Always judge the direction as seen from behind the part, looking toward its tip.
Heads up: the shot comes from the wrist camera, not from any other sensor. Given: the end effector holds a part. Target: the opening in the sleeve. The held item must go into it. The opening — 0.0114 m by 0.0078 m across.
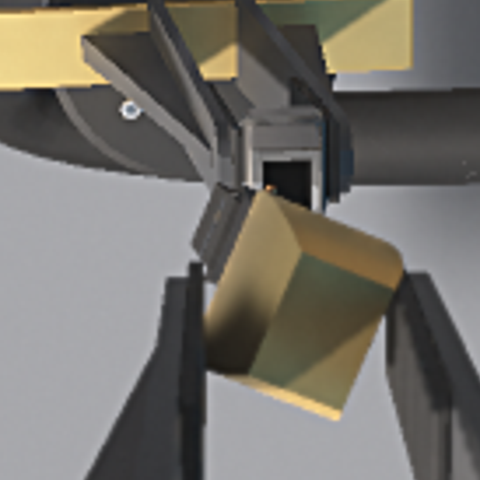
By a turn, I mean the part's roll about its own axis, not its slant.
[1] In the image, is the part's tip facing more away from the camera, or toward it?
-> away
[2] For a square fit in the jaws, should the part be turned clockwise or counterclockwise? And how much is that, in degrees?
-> counterclockwise, 25 deg
